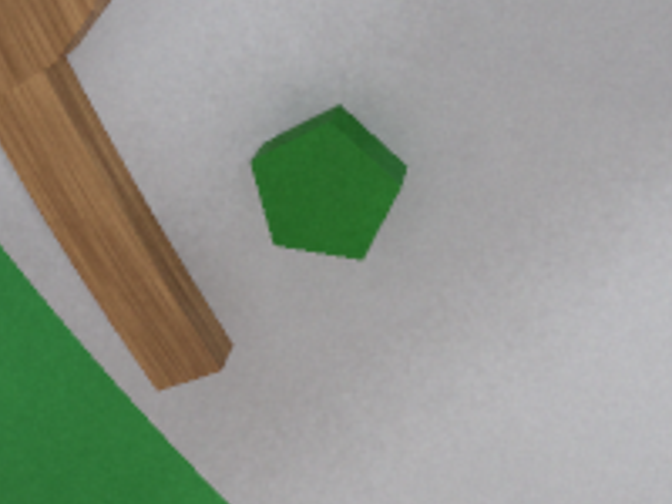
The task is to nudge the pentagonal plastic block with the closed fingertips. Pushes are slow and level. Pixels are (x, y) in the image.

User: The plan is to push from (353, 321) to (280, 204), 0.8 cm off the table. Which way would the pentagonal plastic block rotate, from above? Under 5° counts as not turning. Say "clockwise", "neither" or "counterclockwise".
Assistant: clockwise
